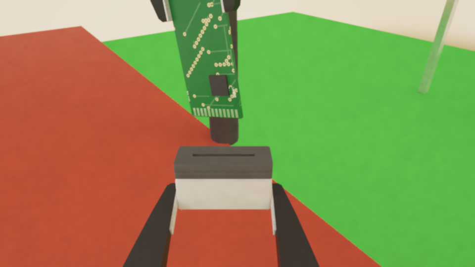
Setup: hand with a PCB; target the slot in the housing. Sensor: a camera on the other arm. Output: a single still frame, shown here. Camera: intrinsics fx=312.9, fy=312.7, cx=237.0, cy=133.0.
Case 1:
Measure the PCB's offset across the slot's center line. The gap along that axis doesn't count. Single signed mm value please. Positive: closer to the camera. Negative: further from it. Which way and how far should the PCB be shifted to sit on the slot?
9.3
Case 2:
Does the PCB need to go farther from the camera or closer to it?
Closer to the camera, by 9.3 mm.
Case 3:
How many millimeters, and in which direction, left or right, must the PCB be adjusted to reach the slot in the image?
2.7 mm, right
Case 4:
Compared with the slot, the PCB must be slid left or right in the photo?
Right
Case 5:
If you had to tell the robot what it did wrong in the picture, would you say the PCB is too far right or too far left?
I'd say it's too far left.
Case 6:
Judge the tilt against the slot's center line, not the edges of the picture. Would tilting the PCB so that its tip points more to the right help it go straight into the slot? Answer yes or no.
no
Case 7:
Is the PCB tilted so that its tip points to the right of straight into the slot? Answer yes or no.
yes
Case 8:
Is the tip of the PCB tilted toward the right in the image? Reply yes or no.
yes
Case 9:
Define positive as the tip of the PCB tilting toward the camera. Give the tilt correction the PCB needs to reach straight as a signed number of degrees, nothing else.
-4.4
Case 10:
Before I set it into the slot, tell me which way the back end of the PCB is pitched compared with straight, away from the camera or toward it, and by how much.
Away from the camera by 4.4°
